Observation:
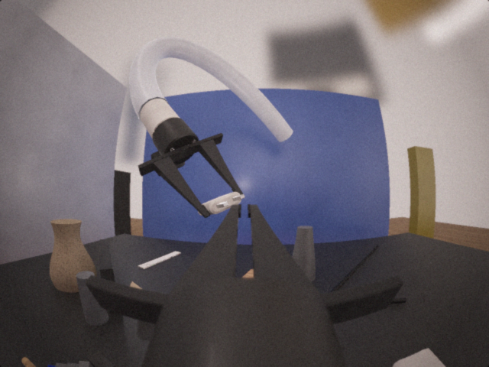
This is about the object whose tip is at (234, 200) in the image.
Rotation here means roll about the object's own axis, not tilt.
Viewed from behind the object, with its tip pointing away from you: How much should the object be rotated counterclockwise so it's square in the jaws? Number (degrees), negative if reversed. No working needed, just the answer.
-6.5
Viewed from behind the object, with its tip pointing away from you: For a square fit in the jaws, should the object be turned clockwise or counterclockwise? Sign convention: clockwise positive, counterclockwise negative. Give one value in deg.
6.5
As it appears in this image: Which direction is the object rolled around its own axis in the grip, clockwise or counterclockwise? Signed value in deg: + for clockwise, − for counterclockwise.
6.5
